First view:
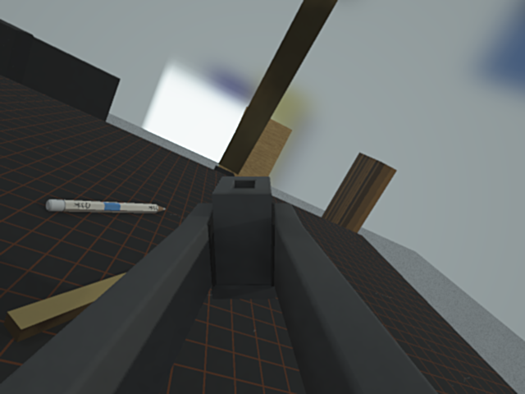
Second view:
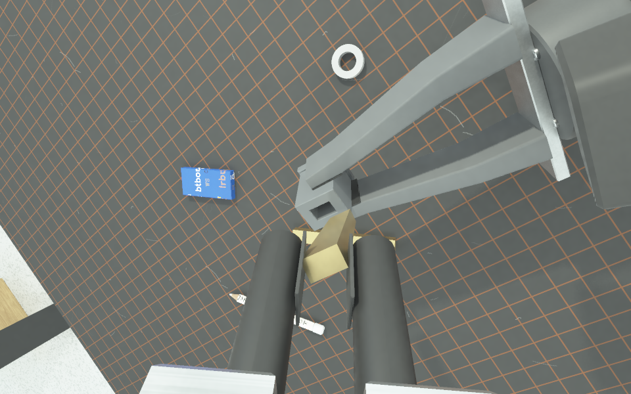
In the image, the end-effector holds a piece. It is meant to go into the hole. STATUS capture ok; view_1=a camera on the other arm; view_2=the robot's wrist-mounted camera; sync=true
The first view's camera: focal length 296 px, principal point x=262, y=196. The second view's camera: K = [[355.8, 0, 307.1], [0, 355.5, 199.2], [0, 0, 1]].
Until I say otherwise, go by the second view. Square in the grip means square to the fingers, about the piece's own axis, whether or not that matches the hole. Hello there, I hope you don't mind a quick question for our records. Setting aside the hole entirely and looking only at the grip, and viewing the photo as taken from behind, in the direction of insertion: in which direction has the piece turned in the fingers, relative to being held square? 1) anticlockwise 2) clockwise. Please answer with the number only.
1
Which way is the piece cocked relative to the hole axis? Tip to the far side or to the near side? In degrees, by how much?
31.6° to the far side
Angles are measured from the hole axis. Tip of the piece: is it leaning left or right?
Right.
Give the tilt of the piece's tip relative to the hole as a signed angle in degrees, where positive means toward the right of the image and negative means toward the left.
+4.8°
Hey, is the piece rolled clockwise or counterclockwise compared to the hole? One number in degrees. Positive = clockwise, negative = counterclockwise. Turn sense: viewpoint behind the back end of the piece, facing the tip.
3.1
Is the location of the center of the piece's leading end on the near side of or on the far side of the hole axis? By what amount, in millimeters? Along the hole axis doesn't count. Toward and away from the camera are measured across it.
2.6 mm to the near side
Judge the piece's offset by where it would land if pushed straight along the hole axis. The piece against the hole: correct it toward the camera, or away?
away
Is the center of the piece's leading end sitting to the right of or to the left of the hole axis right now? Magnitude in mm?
9.7 mm right
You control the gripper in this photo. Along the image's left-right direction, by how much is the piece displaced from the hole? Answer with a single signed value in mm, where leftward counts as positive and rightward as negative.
-9.7 mm
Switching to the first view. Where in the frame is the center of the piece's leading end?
x=231, y=162
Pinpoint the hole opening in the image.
x=243, y=183
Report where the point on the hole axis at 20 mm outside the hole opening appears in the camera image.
x=242, y=123
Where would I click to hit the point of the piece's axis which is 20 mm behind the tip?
x=263, y=104
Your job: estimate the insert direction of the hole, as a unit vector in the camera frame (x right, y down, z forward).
[0.00, 0.96, 0.29]
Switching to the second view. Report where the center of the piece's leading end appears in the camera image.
x=342, y=219
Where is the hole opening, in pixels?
x=323, y=211
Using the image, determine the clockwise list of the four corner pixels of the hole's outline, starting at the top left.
x=309, y=210, x=329, y=201, x=336, y=212, x=317, y=220
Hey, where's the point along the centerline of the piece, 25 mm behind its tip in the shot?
x=339, y=228
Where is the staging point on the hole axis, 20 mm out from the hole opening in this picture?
x=321, y=238
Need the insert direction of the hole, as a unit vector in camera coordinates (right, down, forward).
[0.08, -0.60, 0.80]
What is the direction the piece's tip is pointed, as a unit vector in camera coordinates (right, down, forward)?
[0.16, -0.08, 0.98]
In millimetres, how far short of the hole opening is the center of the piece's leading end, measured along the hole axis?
9.0 mm
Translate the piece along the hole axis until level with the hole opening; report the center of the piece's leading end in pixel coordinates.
x=342, y=207
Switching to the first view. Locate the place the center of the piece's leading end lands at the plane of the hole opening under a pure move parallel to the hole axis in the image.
x=232, y=191
